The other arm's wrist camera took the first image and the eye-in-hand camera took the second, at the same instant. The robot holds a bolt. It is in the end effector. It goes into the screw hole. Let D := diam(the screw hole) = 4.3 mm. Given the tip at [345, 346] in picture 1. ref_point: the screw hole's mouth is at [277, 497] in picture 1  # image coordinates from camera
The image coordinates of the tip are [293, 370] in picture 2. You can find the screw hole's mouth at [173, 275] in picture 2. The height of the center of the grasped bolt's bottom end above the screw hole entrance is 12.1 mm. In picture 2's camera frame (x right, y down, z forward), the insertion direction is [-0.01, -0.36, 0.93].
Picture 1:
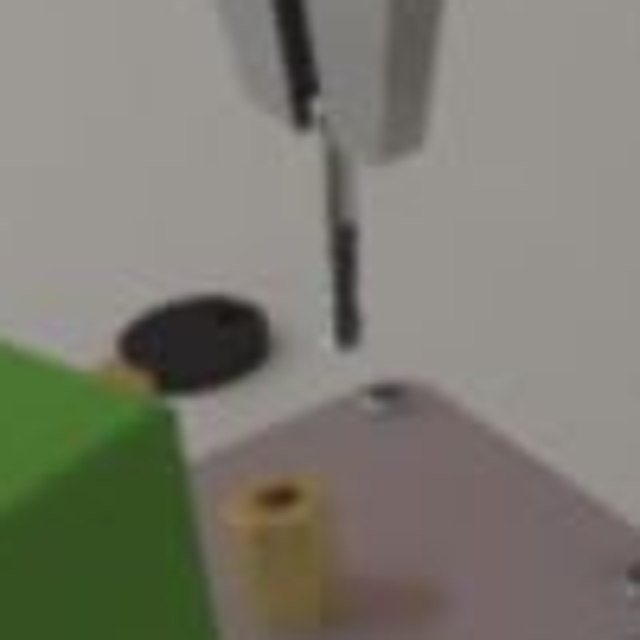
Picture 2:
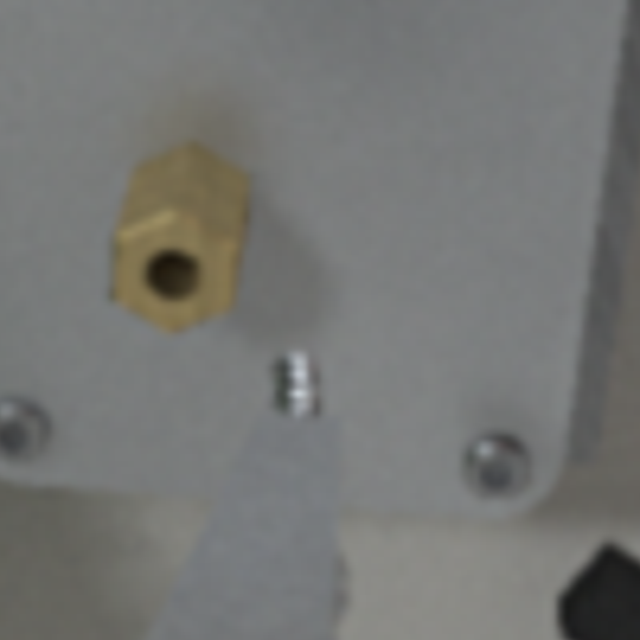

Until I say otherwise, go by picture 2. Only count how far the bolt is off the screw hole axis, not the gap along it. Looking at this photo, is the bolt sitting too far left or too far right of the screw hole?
It's sitting too far right.
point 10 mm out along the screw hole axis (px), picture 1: [262, 404]
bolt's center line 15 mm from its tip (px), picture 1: [340, 195]
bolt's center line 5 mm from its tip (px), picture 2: [296, 411]
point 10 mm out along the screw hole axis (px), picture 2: [156, 347]
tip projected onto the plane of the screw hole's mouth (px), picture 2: [303, 281]
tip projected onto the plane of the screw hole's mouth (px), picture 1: [360, 458]

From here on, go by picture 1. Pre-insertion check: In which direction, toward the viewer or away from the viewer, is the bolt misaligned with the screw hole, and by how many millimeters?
Away from the viewer, 4.5 mm

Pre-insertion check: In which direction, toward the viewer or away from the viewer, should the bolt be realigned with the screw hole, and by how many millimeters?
Toward the viewer, 4.5 mm
